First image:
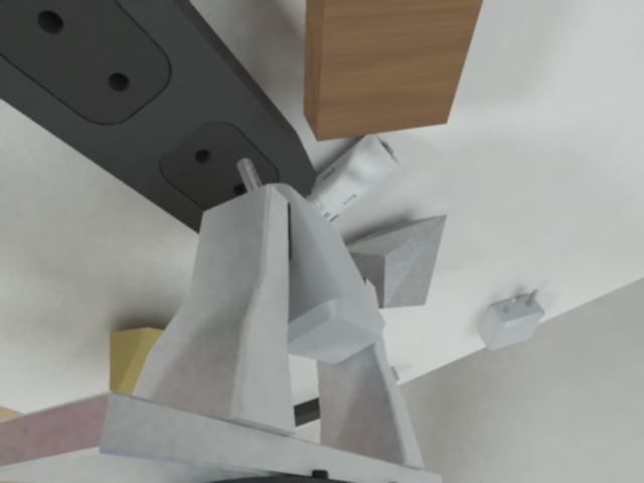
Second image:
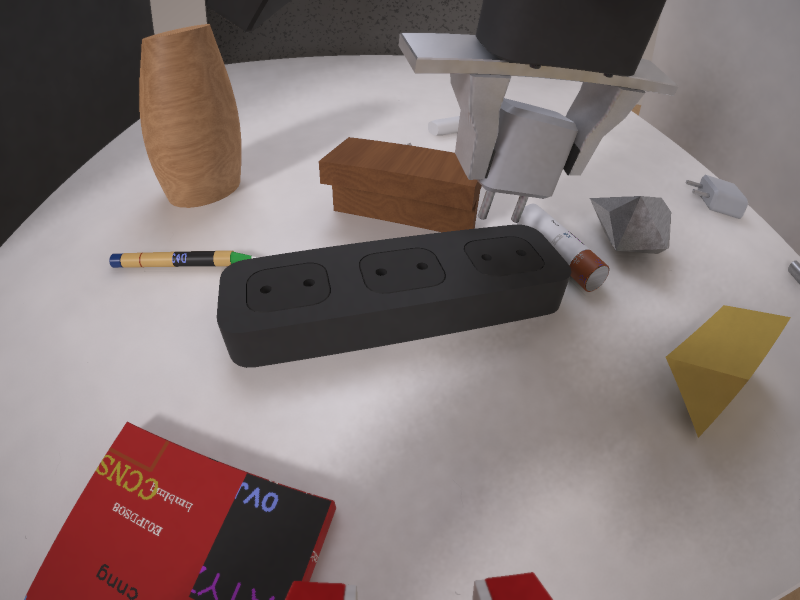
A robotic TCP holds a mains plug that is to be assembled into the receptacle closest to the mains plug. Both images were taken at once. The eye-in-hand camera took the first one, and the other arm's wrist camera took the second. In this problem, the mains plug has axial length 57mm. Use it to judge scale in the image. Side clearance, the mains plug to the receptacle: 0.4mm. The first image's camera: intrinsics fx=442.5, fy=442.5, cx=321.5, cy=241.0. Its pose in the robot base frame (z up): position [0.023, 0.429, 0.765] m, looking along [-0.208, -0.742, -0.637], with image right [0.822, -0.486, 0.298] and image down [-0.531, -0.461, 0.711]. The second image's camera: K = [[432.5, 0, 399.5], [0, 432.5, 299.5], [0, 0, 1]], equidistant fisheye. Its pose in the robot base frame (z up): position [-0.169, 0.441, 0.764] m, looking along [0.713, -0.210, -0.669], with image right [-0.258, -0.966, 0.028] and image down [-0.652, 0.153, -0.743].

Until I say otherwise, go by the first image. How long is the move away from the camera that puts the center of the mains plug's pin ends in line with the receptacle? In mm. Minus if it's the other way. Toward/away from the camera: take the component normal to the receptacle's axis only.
+4.9
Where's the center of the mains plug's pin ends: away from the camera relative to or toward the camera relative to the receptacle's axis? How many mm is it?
Toward, 4.9 mm
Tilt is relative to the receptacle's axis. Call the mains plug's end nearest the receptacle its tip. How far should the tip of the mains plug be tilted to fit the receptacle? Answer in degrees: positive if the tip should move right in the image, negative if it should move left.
+5°
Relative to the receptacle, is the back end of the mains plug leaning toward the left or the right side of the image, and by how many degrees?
Toward the right side, 5 degrees
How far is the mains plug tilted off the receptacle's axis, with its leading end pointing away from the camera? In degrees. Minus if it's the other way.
-10
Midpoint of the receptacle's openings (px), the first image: (222, 174)
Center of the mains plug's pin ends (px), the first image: (261, 177)
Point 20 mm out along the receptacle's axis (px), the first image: (233, 214)
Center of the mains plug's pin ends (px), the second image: (498, 219)
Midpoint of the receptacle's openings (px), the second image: (504, 255)
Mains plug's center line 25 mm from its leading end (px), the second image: (515, 173)
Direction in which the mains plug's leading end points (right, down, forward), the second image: [-0.21, 0.76, 0.62]
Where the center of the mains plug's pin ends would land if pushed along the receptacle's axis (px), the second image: (494, 240)
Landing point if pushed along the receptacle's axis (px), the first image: (253, 153)
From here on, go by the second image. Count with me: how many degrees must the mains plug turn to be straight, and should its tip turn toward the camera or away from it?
6 degrees, away from the camera.
